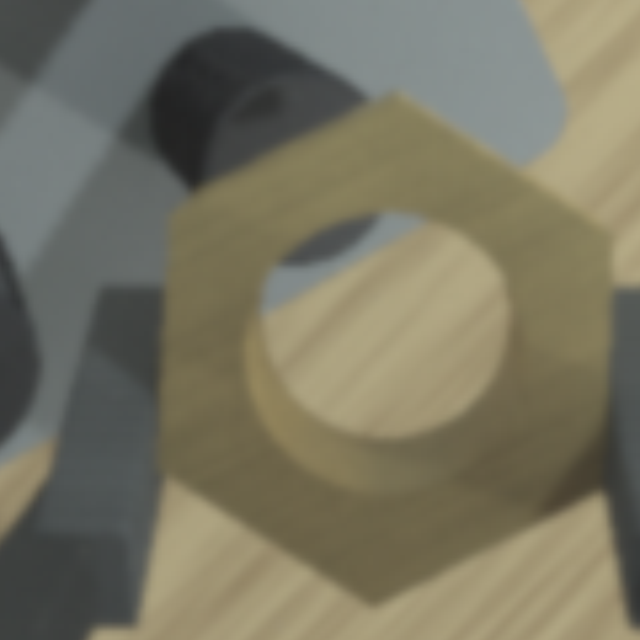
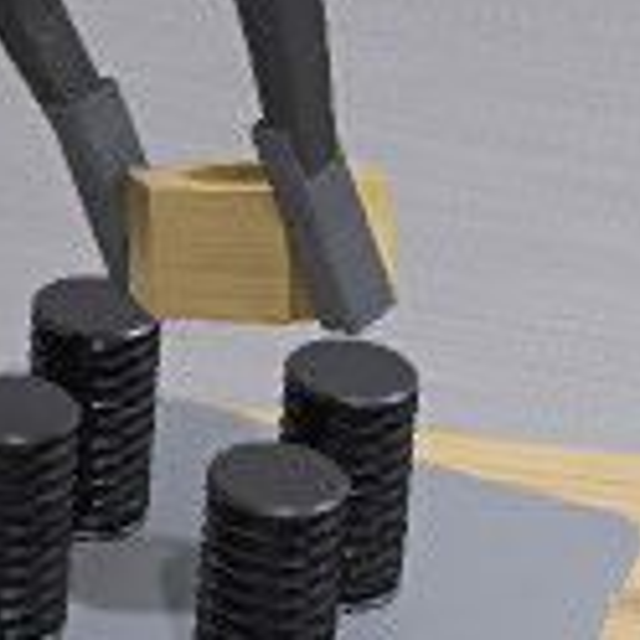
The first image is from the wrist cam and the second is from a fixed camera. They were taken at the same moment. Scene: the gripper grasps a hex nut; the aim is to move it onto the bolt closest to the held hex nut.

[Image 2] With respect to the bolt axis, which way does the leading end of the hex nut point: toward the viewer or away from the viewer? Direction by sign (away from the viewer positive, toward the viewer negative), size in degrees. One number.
-17
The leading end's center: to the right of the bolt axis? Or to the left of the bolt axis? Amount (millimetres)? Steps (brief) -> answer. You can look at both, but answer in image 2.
Leading end at (260, 301), bolt at (277, 474)
Gap along the axis ≈ 33.2 mm
Pushed straight on, it lands at (246, 487)
Its miss has a component of 30.3 px to the left
Scale that way ≈ 6.21 px/mm
Offset = 30.3 / 6.21 = 4.9 mm
Answer: Left, 4.9 mm
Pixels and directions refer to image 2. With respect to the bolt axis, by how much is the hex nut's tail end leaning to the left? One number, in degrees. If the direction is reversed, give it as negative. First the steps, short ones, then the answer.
Leading end at (260, 301)
20 mm back along its center line: (255, 175)
If it were straight, that would be at (269, 187)
The difference has a component of 15.0 px to the left
At about 6.33 px/mm, that's 15.0 / 6.33 = 2.4 mm
Its tail end leans asin(2.4 / 20) = 7° that way, so its leading end points to the right
Answer: 7
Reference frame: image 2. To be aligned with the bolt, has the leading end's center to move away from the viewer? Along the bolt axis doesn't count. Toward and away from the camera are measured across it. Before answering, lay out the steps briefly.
Image 2: leading end at (260, 301), bolt at (277, 474)
Image 1: leading end at (385, 314), bolt at (302, 171)
Let g be the gap along the axis, d the offset away from image 2's camera, and s the offset to the right in image 2
s ≈ -4.9 mm
In image 2 it looks 26.4 mm out along the axis: 0.87 g + 0.49 d = 26.4
In image 1 it looks 15.3 mm out along the axis: 0.32 g - 0.94 d + 0.08 s = 15.3
Solving: g = 33.4 mm, d = -5.3 mm
Answer: Yes
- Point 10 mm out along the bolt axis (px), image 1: (325, 190)
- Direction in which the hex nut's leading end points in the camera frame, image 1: [0.01, -0.01, 1.00]
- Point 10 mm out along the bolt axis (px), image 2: (282, 419)
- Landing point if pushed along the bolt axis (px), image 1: (302, 231)
